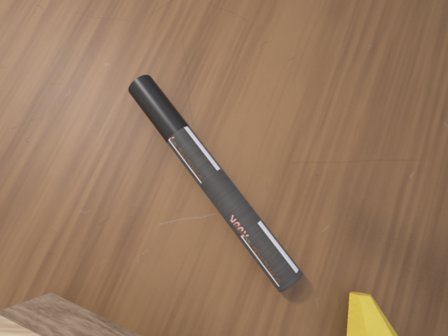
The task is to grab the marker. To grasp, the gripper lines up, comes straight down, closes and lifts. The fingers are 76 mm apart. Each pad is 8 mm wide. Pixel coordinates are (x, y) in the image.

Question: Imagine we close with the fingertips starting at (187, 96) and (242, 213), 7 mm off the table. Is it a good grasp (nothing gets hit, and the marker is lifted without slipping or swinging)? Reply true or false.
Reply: false
